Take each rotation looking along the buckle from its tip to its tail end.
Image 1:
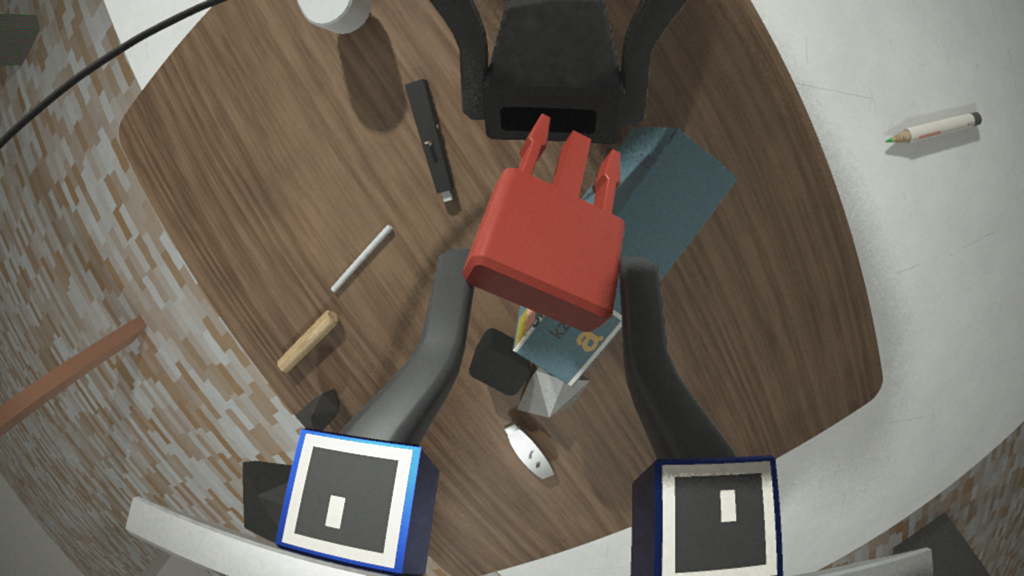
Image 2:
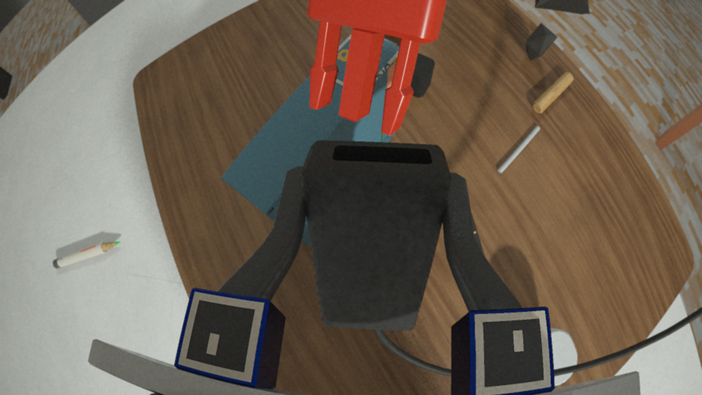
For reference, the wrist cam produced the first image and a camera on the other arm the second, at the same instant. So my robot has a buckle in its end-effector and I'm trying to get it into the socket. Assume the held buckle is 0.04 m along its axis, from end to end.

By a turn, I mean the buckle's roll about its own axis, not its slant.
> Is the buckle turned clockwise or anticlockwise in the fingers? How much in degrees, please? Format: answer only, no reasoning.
Anticlockwise, 23 deg
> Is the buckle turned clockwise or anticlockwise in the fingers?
Anticlockwise
